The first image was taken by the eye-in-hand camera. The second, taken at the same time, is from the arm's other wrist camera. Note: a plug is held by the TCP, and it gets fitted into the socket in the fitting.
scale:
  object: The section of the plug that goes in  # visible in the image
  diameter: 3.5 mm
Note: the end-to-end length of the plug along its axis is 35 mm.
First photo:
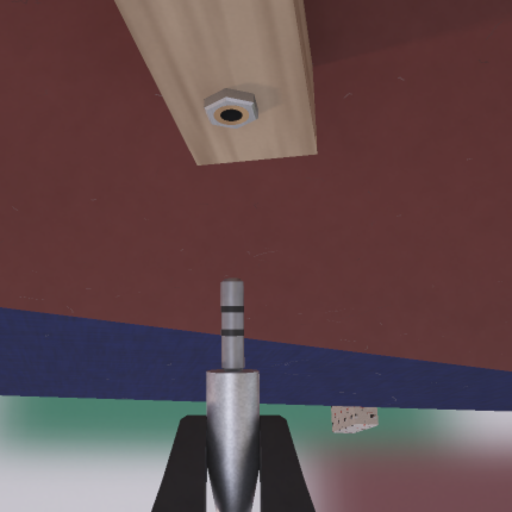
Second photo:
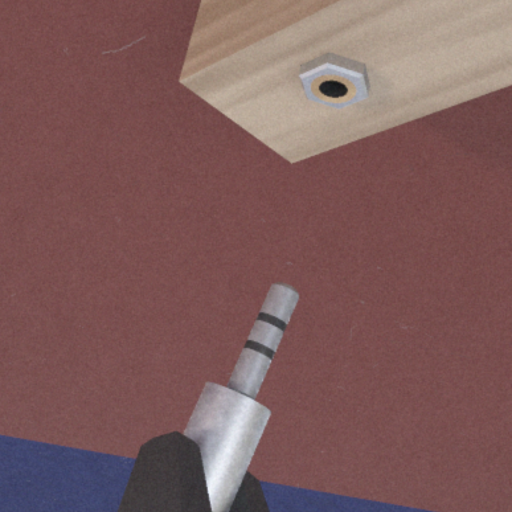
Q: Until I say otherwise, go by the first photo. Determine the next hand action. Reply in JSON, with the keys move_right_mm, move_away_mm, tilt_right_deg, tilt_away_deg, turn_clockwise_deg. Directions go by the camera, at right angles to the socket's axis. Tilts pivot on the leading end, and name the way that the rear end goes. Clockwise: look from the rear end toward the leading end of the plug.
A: {"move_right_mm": -0.2, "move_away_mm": -1.7, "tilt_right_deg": 0, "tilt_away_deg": -16, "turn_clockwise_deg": 0}
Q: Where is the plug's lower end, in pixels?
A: (232, 278)
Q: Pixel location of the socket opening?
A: (231, 115)
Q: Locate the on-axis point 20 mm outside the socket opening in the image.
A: (231, 224)
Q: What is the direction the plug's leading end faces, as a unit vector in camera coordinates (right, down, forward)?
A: [-0.01, -0.99, 0.11]
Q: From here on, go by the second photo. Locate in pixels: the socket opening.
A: (333, 89)
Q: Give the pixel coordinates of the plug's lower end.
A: (287, 286)
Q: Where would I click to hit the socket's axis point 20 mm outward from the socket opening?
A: (310, 221)
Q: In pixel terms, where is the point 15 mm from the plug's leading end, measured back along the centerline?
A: (235, 405)
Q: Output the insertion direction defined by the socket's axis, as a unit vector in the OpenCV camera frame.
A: [0.21, -0.86, 0.47]
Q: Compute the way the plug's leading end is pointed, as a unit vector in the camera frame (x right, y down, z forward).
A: [0.42, -0.86, 0.28]
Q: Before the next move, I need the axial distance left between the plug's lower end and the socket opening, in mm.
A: 28.4
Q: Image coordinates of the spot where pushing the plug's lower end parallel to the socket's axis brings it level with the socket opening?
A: (322, 92)
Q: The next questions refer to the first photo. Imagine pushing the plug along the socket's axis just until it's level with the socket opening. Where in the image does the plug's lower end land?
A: (232, 120)
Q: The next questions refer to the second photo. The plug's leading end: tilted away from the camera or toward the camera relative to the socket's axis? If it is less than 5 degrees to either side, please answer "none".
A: toward
